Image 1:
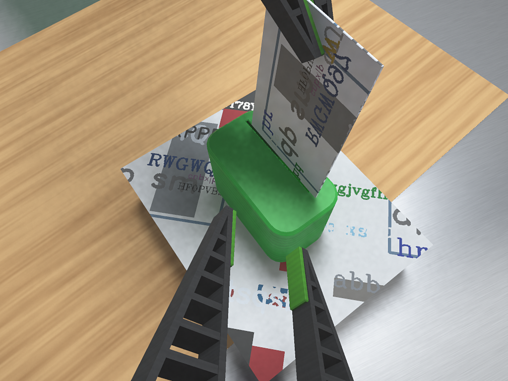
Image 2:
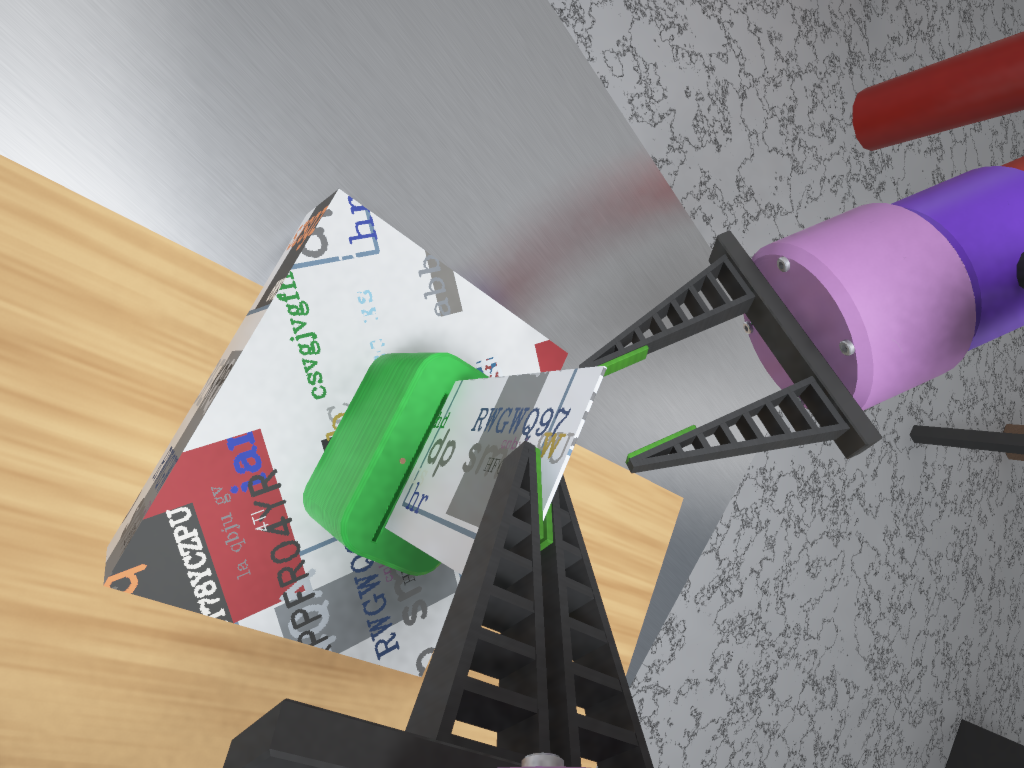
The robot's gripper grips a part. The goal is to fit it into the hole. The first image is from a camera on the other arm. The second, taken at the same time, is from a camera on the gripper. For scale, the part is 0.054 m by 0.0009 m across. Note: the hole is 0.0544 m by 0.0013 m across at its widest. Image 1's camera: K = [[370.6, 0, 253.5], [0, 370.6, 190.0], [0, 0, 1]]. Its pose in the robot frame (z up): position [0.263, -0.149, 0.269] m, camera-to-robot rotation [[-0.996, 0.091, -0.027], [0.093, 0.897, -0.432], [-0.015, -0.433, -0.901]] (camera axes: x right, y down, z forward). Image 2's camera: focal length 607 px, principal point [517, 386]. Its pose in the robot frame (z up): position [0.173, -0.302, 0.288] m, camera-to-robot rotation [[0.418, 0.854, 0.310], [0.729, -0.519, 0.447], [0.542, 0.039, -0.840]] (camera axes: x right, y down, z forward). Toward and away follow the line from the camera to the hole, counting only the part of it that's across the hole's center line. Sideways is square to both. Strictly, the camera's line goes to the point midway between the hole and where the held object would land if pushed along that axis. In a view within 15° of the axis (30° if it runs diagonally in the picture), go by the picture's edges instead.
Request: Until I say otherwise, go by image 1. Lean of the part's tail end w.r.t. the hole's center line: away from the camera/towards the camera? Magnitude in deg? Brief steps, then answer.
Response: If it were straight, the part would be seen about 31° from end-on
It's seen about 34° from end-on
Its tail end leans 34 - 31 = 3° away from the camera, so its tip points towards the camera
Answer: away, 3°

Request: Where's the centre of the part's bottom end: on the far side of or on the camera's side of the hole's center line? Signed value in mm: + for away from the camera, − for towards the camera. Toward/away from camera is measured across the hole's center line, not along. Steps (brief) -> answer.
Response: Image 1: tip at [282, 159], hole at [276, 154]
Image 2: tip at [422, 452], hole at [411, 465]
Let g be the gap along the axis, d the offset away from image 1's camera, and s the offset to the right in image 1
s ≈ 3.3 mm
In image 1 it looks -2.5 mm out along the axis: 0.52 g + 0.85 d - 0.01 s = -2.5
In image 2 it looks 1.6 mm out along the axis: 0.42 g - 0.67 d - 0.61 s = 1.6
Solving: g = 2.0 mm, d = -4.1 mm
Answer: -4.1

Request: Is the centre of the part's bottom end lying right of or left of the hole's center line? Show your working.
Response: Tip at [282, 159], hole at [276, 154]
Gap along the axis ≈ 2.1 mm
Pushed straight in, it lands at [282, 161]
Its miss has a component of 6.3 px right
Scale that way ≈ 1.89 px/mm
Offset = 6.3 / 1.89 = 3.3 mm
Answer: right

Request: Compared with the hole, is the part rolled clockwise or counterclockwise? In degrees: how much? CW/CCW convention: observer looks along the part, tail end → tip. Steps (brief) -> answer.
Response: Across its tip, its midline runs from [253, 126] to [314, 195]
Matched to the hole, that would run from [253, 126] to [314, 195]
So it's rolled about 0°
Answer: 0°

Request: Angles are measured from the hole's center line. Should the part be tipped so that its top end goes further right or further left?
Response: left

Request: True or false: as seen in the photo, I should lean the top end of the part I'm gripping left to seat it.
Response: True
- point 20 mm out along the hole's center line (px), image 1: [278, 132]
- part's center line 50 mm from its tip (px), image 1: [301, 92]
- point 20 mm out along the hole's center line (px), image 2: [437, 475]
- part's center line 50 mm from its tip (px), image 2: [486, 464]
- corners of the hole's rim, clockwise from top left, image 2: [444, 395], [447, 397], [377, 539], [373, 538]
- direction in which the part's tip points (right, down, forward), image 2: [-0.47, 0.03, 0.88]
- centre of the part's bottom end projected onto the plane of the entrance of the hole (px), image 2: [419, 451]

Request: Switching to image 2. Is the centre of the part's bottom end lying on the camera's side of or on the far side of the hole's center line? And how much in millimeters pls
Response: far side, 1.0 mm
